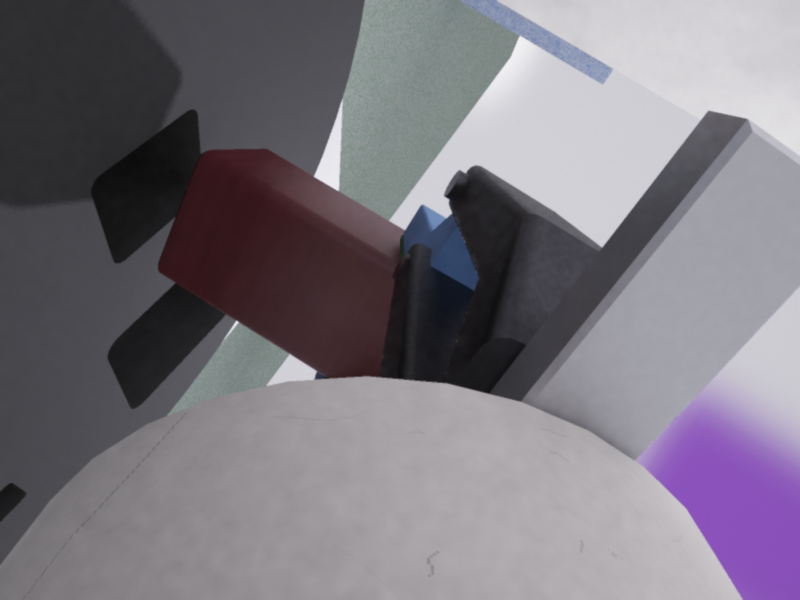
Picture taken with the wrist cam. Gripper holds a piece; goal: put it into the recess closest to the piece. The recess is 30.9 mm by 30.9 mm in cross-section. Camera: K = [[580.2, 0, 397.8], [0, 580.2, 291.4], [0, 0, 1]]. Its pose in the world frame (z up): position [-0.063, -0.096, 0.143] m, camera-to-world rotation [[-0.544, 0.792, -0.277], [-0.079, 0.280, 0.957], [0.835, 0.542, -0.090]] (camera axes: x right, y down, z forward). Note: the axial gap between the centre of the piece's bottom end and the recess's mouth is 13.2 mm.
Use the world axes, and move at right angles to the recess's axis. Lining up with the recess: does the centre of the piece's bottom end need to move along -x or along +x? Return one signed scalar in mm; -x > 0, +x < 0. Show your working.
Move down in the image ≈ 4.2 mm, along [0.98, 0.21, 0.00]
Move farther from the camera ≈ -1.9 mm, along [-0.21, 0.98, 0.00]
x: 4.2 × 0.98 + -1.9 × -0.21 = 4.5 mm
So: -4.5
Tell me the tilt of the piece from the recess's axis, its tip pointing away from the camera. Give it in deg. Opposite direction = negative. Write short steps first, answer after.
If it were straight, the piece would be seen about 66° from end-on
It's seen about 65° from end-on
Its tail end leans 66 - 65 = 1° closer to the camera, so its tip points farther from the camera
So: 1
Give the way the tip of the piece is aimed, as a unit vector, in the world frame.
[0.03, 0.02, -1.00]
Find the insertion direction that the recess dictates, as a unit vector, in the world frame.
[0.00, 0.00, -1.00]
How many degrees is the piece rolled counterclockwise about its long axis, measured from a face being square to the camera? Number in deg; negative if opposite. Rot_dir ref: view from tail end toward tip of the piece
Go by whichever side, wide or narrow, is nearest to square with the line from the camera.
22
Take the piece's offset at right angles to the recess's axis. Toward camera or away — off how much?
1.9 mm away from the camera.
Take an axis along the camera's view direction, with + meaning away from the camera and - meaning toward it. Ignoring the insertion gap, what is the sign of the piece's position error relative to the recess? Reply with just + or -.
+
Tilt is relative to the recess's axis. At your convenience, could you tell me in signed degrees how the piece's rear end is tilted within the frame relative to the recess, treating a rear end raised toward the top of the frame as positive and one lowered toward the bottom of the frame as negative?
+2°
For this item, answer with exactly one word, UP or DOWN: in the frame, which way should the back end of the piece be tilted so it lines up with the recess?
DOWN
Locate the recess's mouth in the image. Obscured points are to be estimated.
x=154, y=188
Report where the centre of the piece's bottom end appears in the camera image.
x=214, y=206
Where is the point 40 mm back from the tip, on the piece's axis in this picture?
x=360, y=294
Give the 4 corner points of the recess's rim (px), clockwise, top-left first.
x=87, y=183, x=197, y=103, x=203, y=192, x=115, y=268
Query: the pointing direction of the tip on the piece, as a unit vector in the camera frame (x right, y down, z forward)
[-0.85, -0.51, 0.10]
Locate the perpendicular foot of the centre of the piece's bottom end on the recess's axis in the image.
x=200, y=219
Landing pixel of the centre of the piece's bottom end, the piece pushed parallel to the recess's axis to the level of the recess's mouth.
x=168, y=176
